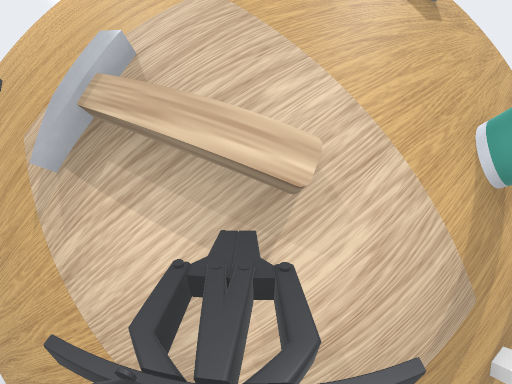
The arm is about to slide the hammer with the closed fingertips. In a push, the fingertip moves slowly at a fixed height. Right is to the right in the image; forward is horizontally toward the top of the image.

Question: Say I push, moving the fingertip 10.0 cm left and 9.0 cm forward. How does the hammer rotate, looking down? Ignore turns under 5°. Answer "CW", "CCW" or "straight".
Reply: CCW

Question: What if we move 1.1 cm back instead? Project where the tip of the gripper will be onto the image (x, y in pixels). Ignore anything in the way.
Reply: (238, 259)
